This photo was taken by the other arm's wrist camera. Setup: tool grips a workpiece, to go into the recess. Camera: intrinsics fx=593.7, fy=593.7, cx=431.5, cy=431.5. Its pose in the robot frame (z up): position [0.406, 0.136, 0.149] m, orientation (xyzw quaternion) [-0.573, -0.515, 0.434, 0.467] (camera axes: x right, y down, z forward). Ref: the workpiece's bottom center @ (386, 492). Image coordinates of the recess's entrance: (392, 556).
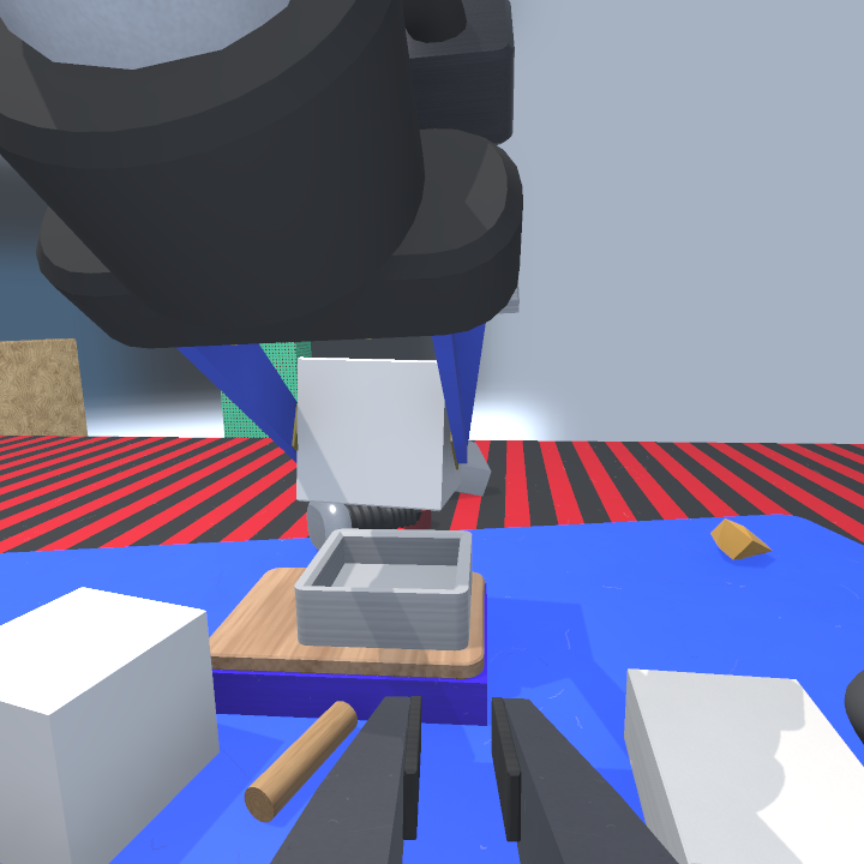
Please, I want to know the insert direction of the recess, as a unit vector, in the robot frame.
[0.00, 0.00, -1.00]
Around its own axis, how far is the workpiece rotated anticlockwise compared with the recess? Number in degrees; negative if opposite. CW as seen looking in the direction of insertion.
-5
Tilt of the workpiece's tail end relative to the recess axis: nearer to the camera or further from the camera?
Further
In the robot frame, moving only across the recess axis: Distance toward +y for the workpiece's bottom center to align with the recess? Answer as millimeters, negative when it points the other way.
1.8
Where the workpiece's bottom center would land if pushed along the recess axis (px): (388, 558)
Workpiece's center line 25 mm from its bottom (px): (387, 436)
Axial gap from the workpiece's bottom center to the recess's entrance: 31.4 mm
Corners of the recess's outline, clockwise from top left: (343, 532), (460, 534), (454, 587), (309, 583)
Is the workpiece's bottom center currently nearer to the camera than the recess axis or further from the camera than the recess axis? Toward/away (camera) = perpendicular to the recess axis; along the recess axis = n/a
Nearer
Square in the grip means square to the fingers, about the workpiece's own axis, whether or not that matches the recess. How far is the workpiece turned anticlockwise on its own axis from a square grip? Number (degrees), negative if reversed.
-5
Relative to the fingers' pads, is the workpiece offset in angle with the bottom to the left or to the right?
Left
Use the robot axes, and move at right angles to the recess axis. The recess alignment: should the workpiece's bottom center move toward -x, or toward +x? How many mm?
2.1 mm -x
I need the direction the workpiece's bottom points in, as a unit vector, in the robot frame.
[0.09, -0.05, -0.99]
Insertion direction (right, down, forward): [0.02, 0.98, 0.19]
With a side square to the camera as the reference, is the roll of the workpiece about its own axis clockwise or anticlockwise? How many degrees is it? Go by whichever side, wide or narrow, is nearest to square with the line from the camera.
14 degrees clockwise
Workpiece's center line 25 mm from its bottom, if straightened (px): (384, 436)
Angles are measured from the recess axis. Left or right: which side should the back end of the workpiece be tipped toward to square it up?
Left
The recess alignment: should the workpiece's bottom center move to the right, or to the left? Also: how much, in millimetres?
1.8 mm right
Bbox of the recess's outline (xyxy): [309, 532, 460, 587]
